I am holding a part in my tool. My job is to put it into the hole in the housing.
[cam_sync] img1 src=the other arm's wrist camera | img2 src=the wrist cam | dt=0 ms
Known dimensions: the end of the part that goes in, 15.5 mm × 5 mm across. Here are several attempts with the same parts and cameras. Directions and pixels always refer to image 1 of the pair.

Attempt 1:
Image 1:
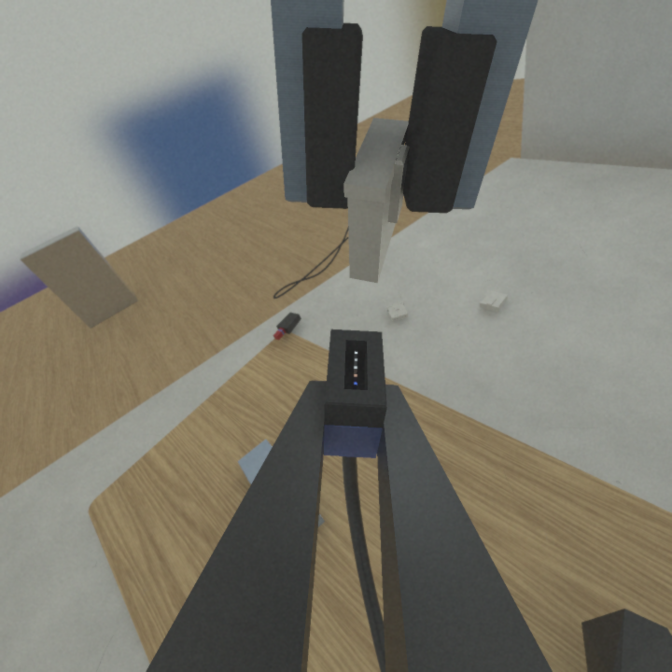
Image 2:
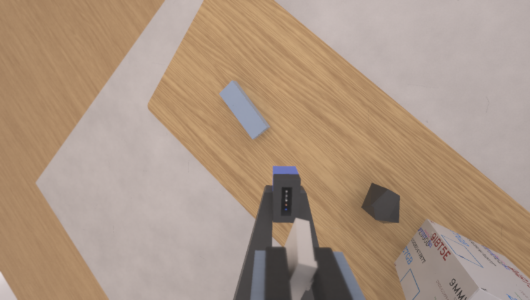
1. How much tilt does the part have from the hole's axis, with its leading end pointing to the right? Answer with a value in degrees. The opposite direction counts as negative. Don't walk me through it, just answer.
3

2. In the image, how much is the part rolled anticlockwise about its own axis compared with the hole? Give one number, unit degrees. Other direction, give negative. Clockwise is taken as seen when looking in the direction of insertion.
-14

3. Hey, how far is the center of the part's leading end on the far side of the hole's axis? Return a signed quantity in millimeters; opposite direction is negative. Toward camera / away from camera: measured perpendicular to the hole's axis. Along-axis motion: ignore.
1.2

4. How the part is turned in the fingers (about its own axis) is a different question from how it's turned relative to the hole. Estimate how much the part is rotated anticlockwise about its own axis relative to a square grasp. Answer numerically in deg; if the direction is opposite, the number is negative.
-14

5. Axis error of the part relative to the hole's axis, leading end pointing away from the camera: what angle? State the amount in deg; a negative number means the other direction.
14

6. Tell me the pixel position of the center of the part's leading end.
(373, 250)

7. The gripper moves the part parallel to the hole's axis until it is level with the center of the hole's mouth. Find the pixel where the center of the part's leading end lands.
(360, 360)

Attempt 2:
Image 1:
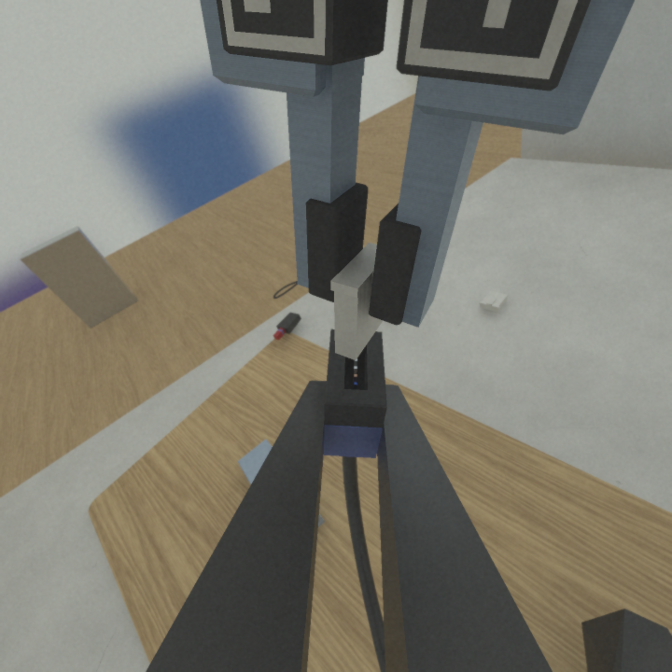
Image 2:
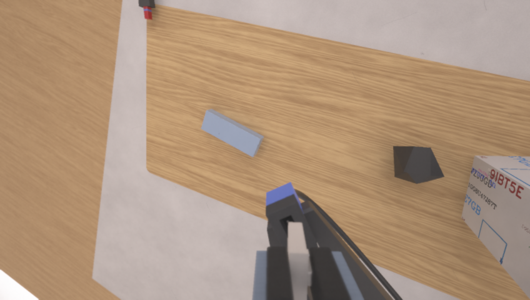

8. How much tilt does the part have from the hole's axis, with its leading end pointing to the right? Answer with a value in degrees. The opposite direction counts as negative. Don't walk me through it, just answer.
2

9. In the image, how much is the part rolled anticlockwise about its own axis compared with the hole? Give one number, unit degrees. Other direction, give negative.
-26

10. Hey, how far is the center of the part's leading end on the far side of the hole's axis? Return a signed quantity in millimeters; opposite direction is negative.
1.7

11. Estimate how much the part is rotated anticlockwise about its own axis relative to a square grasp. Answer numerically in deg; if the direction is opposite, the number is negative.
0

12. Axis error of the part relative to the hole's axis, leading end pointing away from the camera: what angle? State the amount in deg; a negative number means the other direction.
-2

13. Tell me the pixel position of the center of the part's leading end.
(360, 336)

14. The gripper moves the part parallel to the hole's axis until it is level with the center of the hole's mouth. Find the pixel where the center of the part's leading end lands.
(358, 358)

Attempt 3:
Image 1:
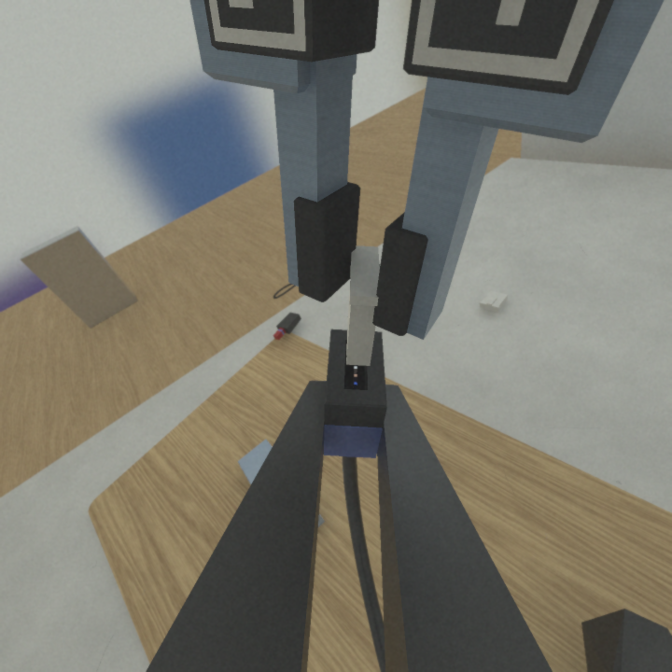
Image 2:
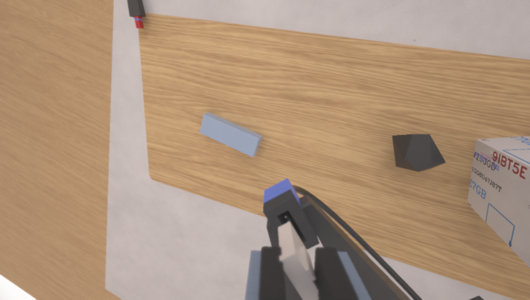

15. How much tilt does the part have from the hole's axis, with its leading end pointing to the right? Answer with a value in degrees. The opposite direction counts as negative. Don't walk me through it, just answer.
0

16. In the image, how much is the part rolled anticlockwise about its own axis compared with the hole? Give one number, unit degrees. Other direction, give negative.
0

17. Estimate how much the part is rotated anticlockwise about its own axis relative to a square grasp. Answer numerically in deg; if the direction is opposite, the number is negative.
30

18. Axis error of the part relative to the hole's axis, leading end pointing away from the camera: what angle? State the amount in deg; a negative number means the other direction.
0

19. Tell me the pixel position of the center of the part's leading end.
(358, 340)

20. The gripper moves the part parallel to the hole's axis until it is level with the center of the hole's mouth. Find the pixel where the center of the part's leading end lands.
(355, 363)

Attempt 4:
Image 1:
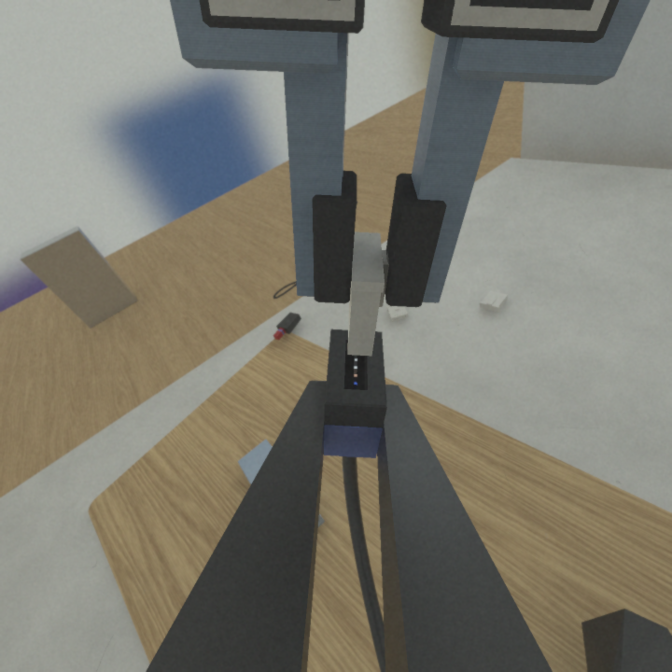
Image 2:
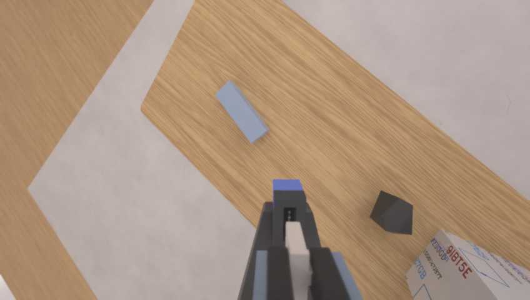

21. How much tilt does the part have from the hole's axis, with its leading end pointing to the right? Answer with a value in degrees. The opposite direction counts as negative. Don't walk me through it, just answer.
0

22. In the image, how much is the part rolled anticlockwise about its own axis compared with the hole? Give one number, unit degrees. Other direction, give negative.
0

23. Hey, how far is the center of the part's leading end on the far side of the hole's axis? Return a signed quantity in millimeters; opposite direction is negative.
0.0

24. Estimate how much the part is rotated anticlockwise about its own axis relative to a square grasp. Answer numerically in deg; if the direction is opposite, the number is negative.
0

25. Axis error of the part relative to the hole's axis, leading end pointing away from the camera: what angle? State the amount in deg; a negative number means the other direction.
0

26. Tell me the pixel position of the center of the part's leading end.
(359, 330)

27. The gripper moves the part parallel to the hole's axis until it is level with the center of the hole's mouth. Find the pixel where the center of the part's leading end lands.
(356, 363)

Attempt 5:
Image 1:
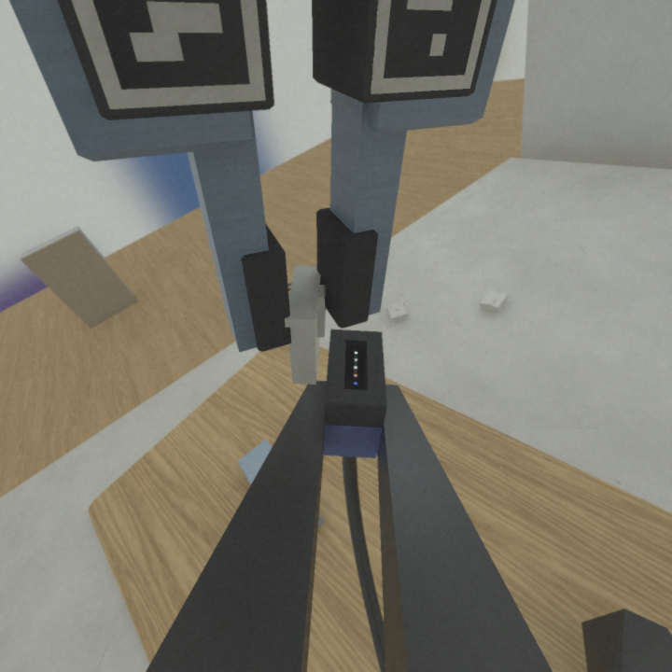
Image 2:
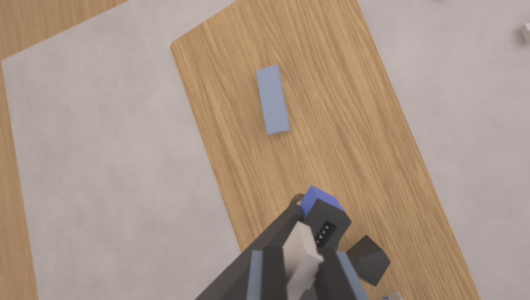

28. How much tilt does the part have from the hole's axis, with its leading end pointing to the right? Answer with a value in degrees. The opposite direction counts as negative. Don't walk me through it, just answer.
0

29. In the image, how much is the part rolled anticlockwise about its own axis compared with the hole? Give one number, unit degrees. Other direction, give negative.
1

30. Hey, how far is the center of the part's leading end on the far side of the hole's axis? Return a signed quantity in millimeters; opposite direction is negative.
-2.8

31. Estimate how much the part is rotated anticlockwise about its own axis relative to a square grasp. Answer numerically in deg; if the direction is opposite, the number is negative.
-26

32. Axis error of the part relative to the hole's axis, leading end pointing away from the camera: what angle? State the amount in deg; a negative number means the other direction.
-1

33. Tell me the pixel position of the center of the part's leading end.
(307, 358)

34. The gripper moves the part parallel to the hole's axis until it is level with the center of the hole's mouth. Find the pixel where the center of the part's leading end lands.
(307, 370)

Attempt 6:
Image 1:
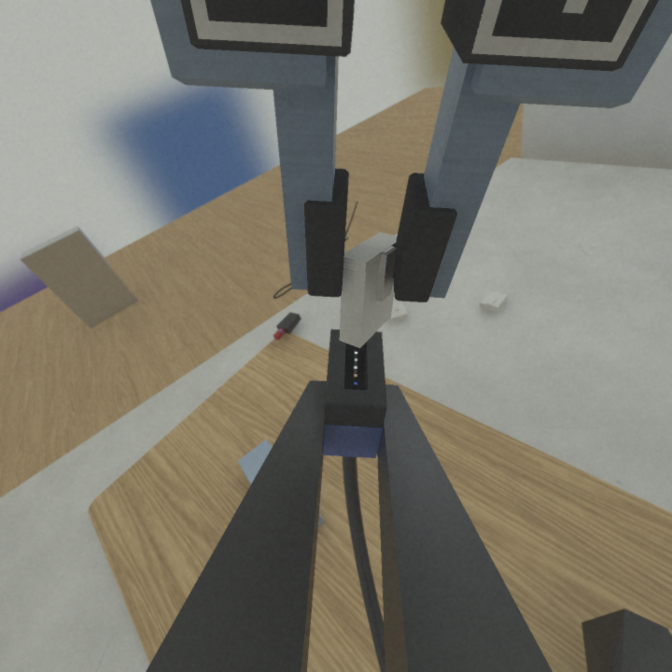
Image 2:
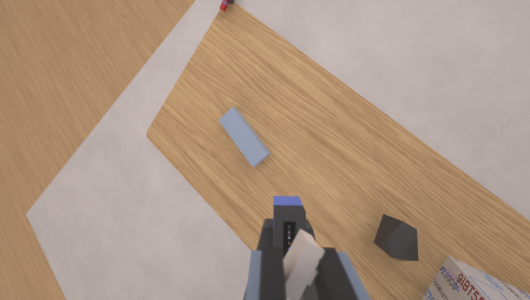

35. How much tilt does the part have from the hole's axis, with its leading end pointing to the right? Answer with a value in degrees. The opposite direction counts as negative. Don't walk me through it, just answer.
2

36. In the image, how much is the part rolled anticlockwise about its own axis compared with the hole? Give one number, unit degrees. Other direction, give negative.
-29

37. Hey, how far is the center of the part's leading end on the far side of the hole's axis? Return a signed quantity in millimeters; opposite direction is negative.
1.3

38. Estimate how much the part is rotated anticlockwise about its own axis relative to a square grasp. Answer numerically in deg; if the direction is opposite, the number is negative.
-29

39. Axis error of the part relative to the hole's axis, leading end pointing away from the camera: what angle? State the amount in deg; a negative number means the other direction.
-11

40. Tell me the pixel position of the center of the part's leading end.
(366, 328)

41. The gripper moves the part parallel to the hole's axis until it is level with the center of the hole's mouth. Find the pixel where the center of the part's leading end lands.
(362, 360)
